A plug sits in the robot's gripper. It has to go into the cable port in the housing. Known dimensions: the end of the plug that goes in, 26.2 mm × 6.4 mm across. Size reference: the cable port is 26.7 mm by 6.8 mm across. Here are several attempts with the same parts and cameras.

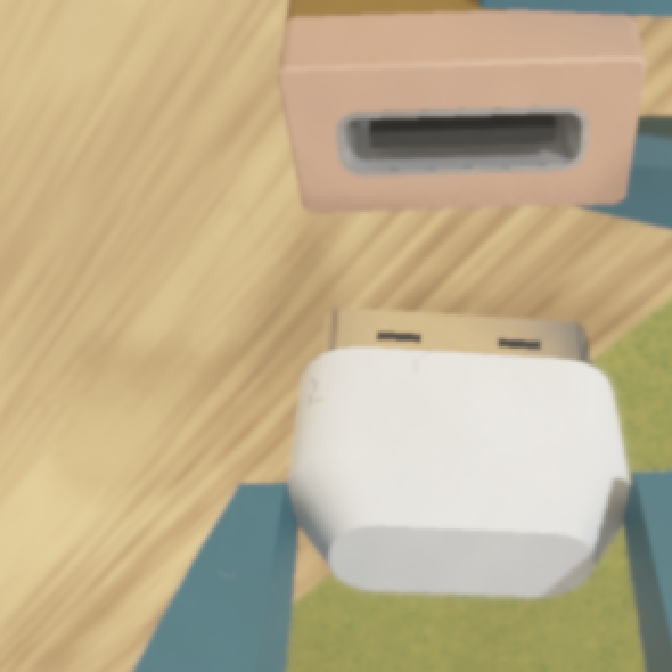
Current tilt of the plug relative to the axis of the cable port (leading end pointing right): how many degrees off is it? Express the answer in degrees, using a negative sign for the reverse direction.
0

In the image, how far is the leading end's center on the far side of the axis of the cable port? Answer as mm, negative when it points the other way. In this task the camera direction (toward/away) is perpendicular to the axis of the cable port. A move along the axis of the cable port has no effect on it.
+4.1

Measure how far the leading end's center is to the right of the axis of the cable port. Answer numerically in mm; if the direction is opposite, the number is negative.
-1.6

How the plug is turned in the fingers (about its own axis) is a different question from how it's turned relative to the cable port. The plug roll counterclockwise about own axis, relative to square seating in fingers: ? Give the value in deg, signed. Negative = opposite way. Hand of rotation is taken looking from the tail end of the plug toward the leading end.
-7

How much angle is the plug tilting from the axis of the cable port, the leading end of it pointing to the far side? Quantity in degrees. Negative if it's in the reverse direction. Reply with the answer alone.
+7
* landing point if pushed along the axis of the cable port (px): [450, 173]
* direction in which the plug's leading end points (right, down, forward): [-0.02, -0.76, 0.65]

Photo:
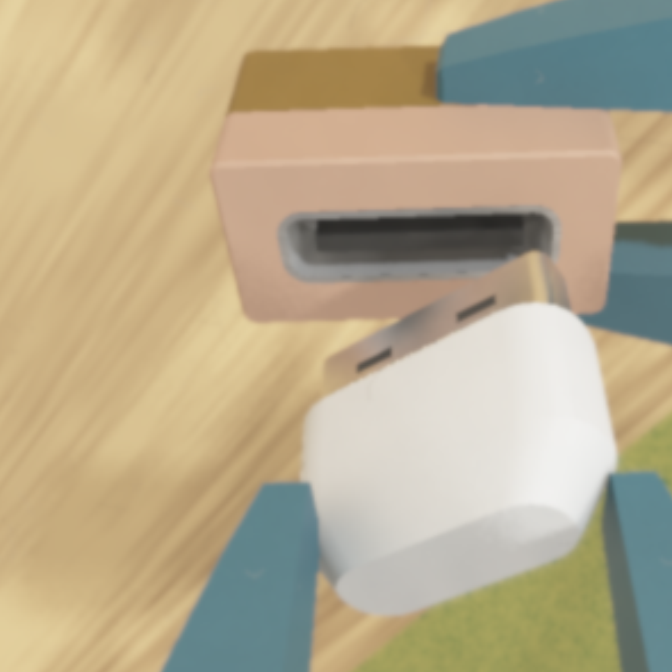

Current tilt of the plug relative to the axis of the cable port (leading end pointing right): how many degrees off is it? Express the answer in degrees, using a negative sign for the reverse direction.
-2

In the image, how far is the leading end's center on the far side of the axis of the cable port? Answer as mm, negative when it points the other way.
+4.6

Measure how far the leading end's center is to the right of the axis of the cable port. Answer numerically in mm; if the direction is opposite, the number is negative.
+2.0

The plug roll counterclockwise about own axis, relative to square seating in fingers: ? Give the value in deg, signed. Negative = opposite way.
+31

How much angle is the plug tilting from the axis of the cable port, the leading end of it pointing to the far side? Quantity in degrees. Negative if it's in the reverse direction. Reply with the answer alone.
-4
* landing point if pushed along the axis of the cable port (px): [439, 283]
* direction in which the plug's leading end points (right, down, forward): [-0.05, -0.80, 0.60]

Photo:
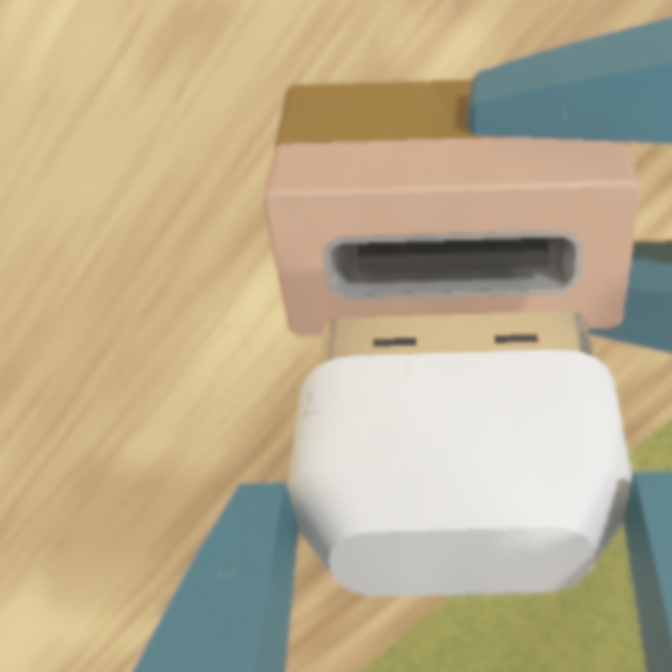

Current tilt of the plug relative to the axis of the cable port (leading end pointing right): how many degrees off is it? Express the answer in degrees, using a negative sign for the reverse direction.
0

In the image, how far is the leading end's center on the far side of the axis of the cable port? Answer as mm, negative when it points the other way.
0.0

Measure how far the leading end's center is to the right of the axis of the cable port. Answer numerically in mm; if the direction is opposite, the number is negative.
0.0

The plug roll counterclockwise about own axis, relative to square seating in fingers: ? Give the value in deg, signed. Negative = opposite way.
0

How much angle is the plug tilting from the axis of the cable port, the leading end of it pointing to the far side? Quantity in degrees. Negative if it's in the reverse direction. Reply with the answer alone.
0
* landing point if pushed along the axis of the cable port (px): [453, 266]
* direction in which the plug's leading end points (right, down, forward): [-0.02, -0.76, 0.65]

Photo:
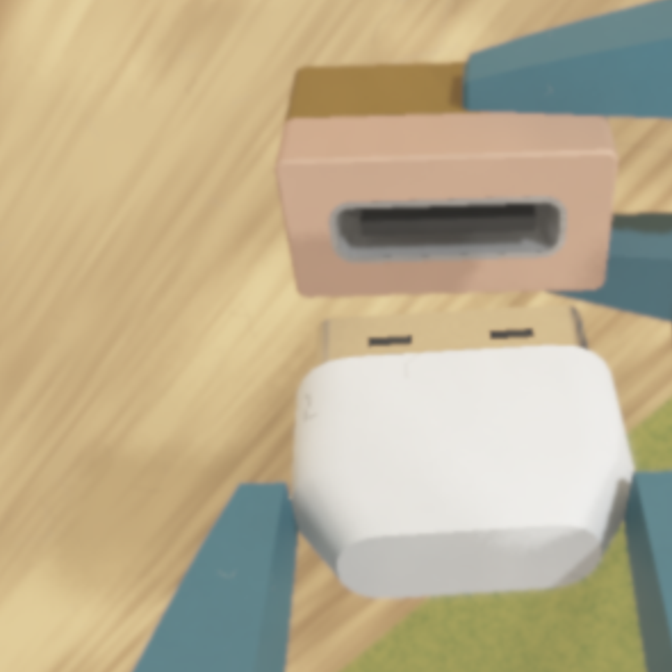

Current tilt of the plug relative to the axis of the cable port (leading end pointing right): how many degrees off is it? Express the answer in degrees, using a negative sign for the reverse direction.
-3

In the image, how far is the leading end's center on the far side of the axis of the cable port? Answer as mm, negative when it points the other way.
-3.1

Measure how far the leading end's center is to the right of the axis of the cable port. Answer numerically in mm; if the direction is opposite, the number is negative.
-0.2

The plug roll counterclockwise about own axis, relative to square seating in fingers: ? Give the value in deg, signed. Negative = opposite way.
0

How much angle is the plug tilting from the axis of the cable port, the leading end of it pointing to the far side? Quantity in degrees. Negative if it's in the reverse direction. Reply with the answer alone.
-2
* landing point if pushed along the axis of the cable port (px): [446, 207]
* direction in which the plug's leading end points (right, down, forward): [-0.06, -0.77, 0.64]

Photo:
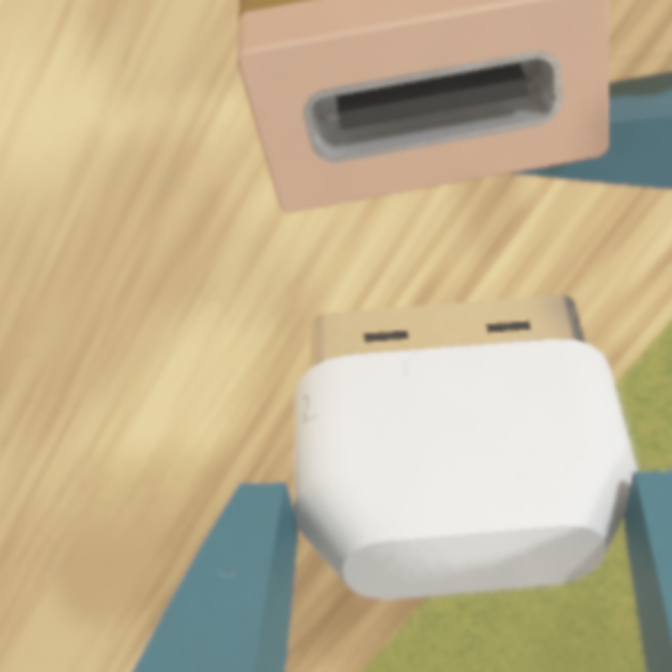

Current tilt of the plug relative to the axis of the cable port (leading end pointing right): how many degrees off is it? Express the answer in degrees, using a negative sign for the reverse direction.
+3

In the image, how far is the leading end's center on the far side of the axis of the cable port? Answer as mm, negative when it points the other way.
+9.6

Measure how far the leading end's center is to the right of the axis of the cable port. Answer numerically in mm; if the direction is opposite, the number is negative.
-4.2

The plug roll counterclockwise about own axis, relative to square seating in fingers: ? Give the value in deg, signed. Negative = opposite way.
0

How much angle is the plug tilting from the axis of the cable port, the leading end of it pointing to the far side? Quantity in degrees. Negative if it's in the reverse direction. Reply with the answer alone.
-4
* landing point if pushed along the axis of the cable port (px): [416, 195]
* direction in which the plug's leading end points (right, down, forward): [-0.10, -0.79, 0.60]

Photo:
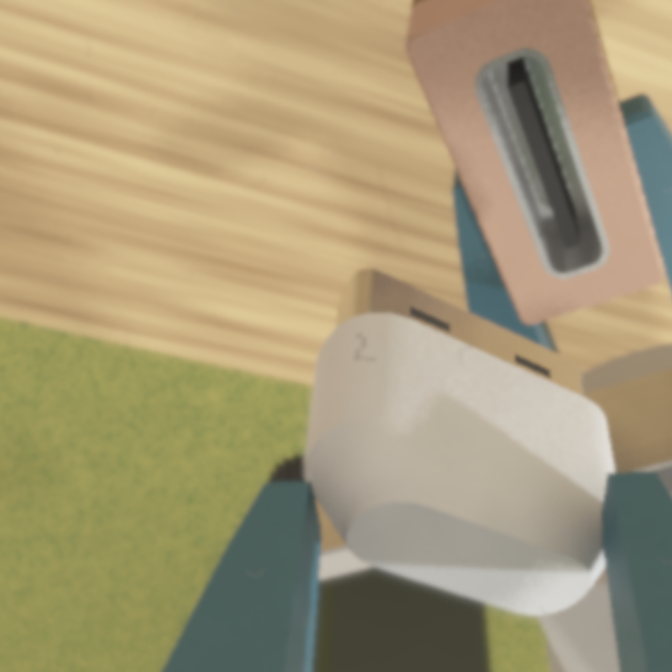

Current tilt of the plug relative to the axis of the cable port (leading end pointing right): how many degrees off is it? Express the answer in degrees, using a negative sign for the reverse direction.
-2

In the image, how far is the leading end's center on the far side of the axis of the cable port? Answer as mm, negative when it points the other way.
+4.9

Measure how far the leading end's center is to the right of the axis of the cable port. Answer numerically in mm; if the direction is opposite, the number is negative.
-9.3

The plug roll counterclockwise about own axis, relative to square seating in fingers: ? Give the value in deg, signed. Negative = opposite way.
-32

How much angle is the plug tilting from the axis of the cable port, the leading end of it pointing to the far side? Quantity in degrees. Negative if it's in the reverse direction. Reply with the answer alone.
-4
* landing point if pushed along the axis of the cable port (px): [468, 216]
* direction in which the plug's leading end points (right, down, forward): [-0.02, -0.76, 0.65]

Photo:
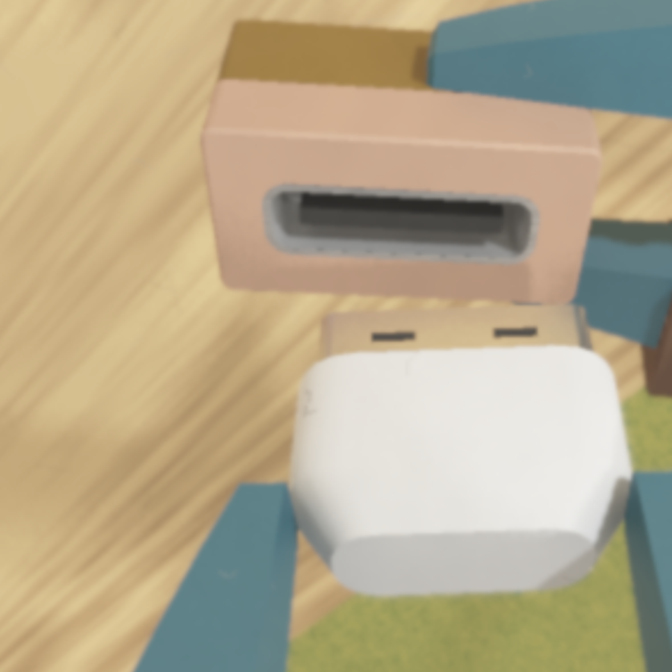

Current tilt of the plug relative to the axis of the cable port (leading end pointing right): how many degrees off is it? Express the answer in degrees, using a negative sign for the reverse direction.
0

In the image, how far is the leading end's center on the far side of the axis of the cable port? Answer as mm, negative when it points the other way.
+5.0

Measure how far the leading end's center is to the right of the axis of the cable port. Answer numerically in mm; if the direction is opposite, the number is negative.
+5.2

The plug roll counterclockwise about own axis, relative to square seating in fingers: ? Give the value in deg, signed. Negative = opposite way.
0

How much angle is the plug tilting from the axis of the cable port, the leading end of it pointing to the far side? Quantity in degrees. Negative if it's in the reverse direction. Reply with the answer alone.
-1
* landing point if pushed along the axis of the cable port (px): [451, 266]
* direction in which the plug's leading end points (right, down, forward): [-0.03, -0.78, 0.62]

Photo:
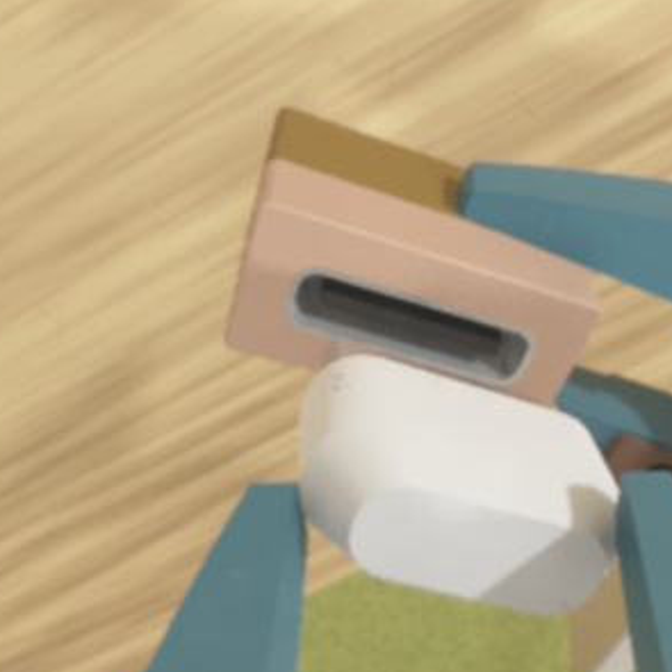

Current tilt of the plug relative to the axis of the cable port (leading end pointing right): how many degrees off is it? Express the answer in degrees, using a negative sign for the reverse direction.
-5

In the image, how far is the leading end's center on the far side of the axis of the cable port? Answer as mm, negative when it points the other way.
+1.7

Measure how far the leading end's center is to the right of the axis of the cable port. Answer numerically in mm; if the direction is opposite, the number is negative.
+2.6

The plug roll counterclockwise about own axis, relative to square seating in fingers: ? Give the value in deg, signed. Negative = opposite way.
-23

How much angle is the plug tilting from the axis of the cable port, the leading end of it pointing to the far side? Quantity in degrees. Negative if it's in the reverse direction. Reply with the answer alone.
+12
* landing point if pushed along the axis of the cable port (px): [436, 341]
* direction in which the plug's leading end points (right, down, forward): [-0.13, -0.53, 0.84]
